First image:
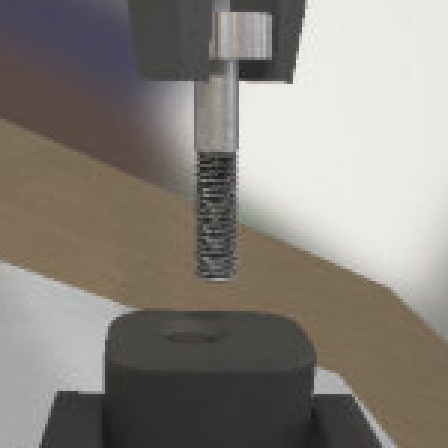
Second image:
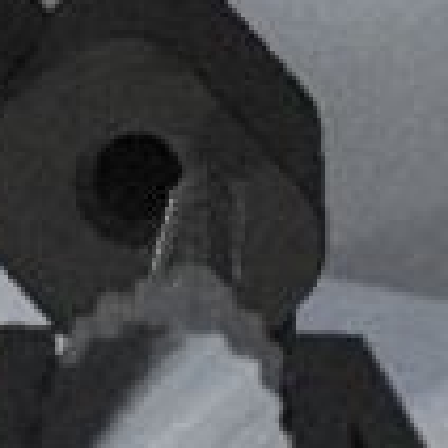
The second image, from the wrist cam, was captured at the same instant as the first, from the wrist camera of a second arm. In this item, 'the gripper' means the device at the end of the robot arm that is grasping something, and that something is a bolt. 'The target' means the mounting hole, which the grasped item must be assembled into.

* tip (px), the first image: x=215, y=276
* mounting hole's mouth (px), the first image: x=191, y=331
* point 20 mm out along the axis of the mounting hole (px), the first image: x=196, y=181
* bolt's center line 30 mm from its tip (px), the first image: x=216, y=53
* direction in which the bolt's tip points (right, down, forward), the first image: [0.01, 0.99, 0.16]
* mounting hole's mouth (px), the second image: x=135, y=183
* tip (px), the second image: x=209, y=205
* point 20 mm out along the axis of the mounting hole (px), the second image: x=112, y=300
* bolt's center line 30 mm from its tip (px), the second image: x=170, y=404
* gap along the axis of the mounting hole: 6 mm
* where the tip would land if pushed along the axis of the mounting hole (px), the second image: x=213, y=172
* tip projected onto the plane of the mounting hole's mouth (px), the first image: x=213, y=319
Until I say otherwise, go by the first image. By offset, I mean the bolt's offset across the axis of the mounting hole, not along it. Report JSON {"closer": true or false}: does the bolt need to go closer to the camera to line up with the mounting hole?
{"closer": true}
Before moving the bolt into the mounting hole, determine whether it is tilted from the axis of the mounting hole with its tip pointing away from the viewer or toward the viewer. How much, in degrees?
away, 1°
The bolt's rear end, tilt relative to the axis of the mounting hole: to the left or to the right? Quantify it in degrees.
left, 2°
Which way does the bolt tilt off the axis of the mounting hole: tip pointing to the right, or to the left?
right
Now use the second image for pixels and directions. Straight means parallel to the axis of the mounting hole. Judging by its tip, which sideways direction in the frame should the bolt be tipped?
Left
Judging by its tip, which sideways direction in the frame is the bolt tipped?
Right
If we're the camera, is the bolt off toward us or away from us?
toward us
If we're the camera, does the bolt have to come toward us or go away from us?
away from us
